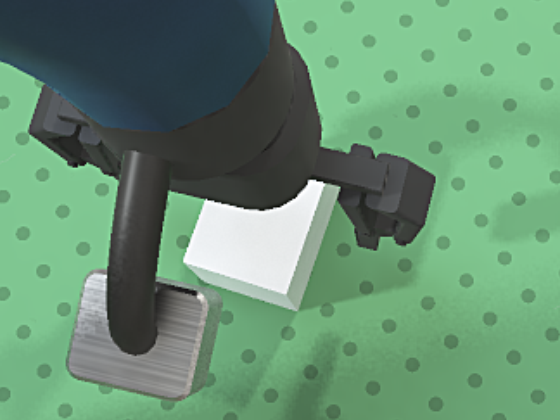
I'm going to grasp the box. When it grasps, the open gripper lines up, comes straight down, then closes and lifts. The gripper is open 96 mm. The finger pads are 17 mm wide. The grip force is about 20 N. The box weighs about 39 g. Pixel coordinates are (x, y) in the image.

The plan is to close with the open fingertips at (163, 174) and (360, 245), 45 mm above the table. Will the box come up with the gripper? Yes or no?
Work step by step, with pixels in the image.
Way in: clear.
The fingers overlap it by 4 mm from their tips.
Width at the pads: 48 mm
Once gripped, the pads press on it head-on.
Weight: about 39 g
Center of mass: (265, 223), 2 mm horizontally from the middle of where it's gripped
The pads can hold that.
Answer: Yes
